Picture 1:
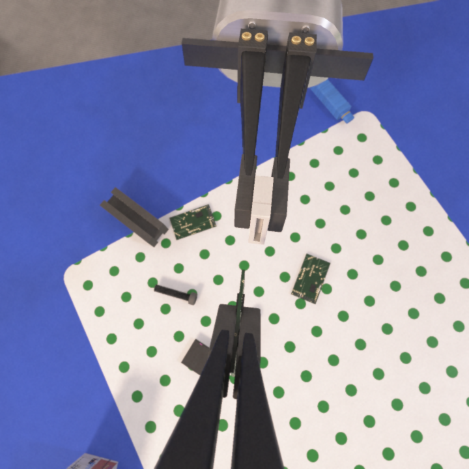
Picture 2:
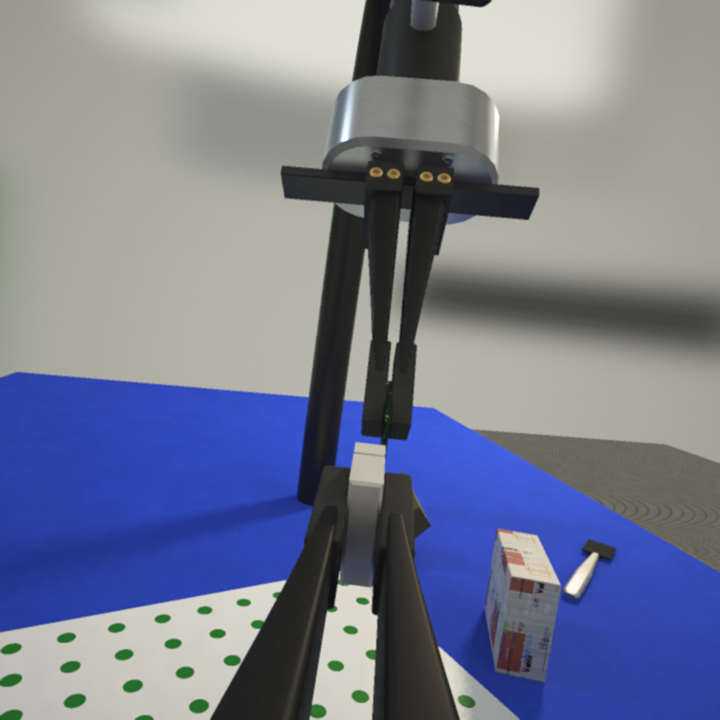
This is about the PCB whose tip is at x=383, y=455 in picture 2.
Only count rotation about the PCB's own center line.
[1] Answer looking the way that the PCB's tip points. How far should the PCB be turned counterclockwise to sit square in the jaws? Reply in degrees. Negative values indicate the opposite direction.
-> -2
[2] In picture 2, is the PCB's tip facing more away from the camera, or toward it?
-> Toward
